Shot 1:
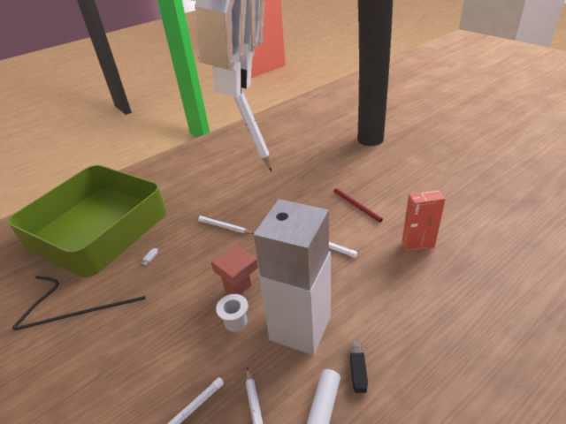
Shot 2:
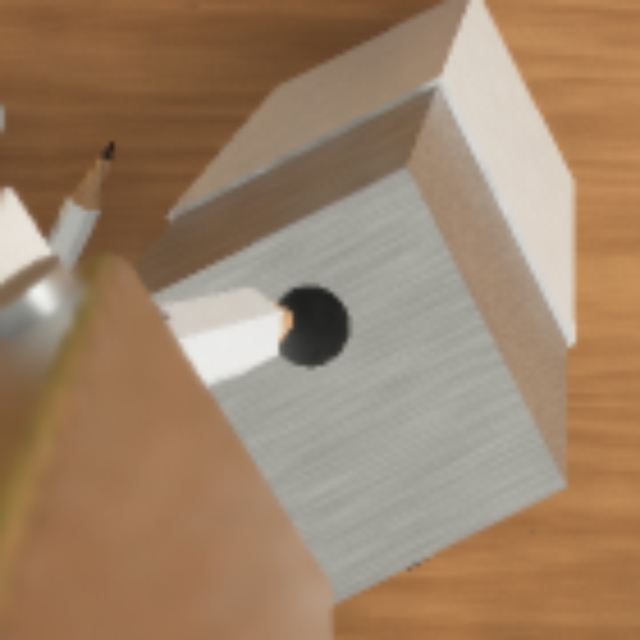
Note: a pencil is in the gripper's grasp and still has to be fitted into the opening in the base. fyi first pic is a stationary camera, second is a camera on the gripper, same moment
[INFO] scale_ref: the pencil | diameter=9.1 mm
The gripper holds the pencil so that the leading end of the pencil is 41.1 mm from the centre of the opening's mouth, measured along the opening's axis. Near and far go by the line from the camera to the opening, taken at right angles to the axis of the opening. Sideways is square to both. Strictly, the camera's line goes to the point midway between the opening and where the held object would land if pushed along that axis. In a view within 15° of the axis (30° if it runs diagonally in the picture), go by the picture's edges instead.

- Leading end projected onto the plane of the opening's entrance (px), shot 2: x=342, y=215
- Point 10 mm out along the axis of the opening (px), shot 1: x=281, y=208
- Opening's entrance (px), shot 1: x=282, y=216
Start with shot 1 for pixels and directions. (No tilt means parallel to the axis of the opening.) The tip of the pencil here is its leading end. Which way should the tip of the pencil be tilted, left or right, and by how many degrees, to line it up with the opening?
Left, 16 degrees
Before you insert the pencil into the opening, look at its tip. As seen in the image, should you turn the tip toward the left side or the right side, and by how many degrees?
The left side, 16 degrees
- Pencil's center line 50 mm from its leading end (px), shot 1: x=249, y=121
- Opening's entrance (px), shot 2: x=309, y=326
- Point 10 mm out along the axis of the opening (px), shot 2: x=297, y=352
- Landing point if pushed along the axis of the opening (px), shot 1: x=275, y=206
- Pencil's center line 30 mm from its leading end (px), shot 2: x=201, y=342
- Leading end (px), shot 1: x=271, y=171
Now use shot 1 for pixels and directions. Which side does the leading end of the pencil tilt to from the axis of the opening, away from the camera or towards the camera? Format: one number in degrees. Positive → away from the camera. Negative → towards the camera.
-8
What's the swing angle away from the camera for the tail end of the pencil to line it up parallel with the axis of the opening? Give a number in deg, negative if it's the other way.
-8
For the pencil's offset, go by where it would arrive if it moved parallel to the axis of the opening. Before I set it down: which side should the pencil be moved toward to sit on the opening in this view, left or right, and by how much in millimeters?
Right, 5.5 millimeters
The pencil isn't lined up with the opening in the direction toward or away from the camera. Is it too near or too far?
Too far
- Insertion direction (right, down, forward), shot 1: [0.08, 0.77, 0.63]
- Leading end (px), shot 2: x=292, y=316
